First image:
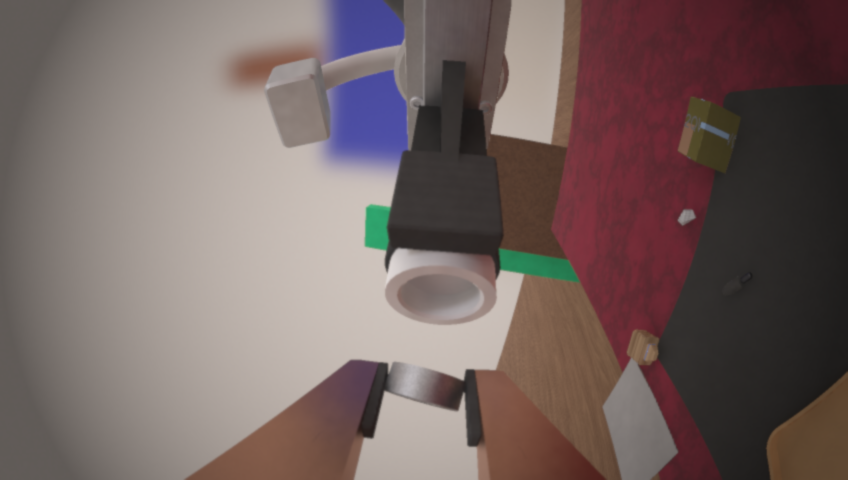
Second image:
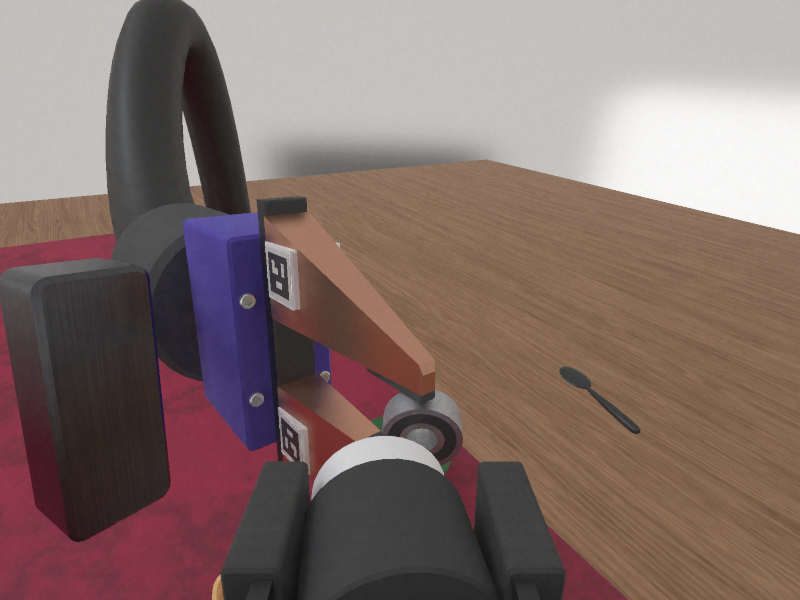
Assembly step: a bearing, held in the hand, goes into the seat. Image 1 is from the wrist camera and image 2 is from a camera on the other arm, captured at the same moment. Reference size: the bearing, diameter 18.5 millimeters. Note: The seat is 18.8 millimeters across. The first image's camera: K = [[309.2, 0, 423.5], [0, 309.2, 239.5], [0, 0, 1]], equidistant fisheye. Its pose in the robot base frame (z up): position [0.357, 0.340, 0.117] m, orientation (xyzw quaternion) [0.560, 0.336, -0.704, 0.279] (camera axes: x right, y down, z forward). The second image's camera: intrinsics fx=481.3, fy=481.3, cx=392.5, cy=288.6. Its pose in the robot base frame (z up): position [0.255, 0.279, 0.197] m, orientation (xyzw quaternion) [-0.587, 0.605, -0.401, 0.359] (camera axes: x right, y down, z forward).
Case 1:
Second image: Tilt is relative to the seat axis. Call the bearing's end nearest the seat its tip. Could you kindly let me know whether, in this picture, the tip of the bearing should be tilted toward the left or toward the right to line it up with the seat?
The tip should be tilted toward the right.

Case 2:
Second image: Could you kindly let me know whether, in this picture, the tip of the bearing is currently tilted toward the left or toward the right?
The tip is tilted toward the left.

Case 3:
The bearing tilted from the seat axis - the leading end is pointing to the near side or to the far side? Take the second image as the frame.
far side
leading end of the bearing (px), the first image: (429, 373)
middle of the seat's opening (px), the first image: (440, 299)
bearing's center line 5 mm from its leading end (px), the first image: (423, 393)
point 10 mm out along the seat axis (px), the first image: (437, 338)
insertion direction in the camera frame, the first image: [0.09, -0.74, 0.67]
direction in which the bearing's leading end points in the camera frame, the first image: [0.28, -0.82, 0.50]
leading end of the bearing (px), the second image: (421, 440)
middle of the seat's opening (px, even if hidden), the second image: (379, 494)
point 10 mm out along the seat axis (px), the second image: (374, 461)
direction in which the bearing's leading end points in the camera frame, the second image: [-0.06, 0.48, -0.87]
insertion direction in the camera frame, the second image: [0.13, 0.30, -0.95]
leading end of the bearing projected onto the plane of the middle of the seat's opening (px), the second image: (435, 484)
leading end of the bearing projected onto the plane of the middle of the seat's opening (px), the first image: (433, 321)
